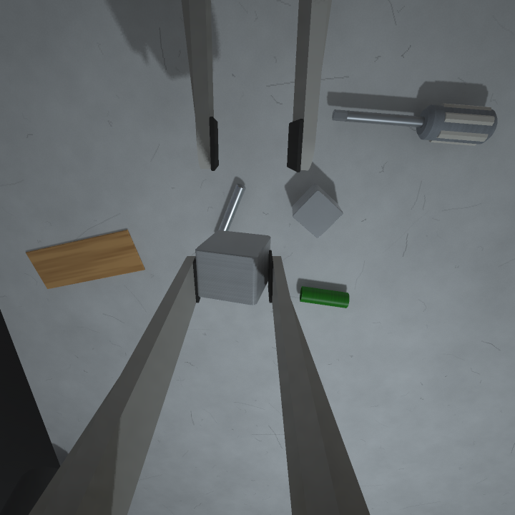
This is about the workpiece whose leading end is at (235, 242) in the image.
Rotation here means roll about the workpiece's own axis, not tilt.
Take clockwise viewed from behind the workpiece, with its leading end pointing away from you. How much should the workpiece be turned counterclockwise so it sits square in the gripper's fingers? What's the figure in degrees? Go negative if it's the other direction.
-15.1
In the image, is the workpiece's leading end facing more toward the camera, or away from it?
toward
